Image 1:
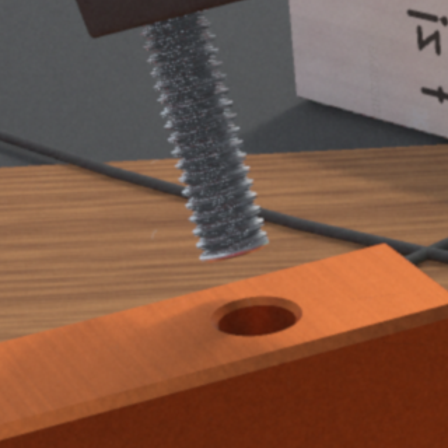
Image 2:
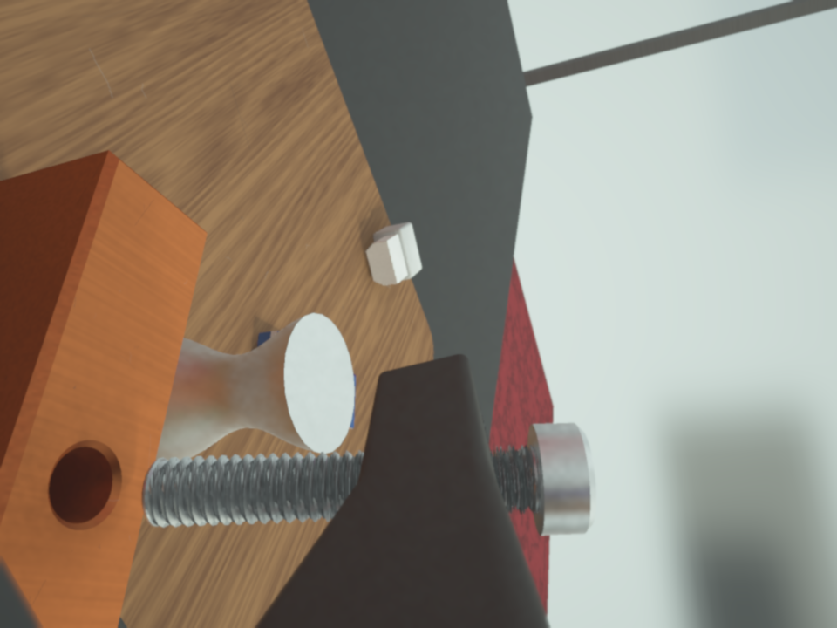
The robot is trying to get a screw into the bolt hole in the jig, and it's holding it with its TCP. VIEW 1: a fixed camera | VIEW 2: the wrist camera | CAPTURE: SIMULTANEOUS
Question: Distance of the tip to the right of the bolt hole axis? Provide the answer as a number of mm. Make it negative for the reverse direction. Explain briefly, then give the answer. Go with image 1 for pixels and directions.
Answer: Tip at [235, 252], bolt hole at [256, 316]
Gap along the axis ≈ 6.9 mm
Pushed straight in, it lands at [239, 298]
Its miss has a component of 15.5 px to the left
Scale that way ≈ 7.42 px/mm
Offset = 15.5 / 7.42 = 2.1 mm
=> -2.1
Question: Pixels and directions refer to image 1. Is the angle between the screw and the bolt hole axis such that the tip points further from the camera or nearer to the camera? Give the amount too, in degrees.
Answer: nearer, 16 degrees
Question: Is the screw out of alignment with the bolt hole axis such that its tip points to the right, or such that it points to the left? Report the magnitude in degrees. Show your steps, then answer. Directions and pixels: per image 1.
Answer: Tip at [235, 252]
30 mm back along its center line: [178, 38]
If it were straight, that would be at [215, 43]
The difference has a component of 37.3 px to the left
At about 7.53 px/mm, that's 37.3 / 7.53 = 5.0 mm
Its rear end leans asin(5.0 / 30) = 10° that way, so its tip points to the right
=> right, 10 degrees
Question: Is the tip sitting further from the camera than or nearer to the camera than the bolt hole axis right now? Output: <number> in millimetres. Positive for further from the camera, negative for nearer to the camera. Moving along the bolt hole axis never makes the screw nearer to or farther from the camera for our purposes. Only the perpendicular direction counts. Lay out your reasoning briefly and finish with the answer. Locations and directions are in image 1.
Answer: Image 1: tip at [235, 252], bolt hole at [256, 316]
Image 2: tip at [156, 492], bolt hole at [87, 484]
Let g be the gap along the axis, d the offset away from image 1's camera, and s the offset to the right in image 1
s ≈ -2.1 mm
In image 1 it looks 8.7 mm out along the axis: 0.9 g + 0.43 d = 8.7
In image 2 it looks 1.7 mm across the axis (down is positive): 0.57 d + 0.82 s = 1.7
Solving: g = 6.8 mm, d = 6.0 mm
=> 6.0
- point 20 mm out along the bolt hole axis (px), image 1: [244, 177]
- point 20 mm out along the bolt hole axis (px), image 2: [202, 477]
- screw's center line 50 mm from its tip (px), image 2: [497, 479]
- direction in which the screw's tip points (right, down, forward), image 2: [-1.00, 0.04, 0.03]
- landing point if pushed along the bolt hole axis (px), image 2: [120, 493]
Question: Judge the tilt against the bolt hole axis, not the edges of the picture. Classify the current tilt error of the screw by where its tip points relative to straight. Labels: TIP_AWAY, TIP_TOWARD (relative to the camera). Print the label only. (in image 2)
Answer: TIP_TOWARD
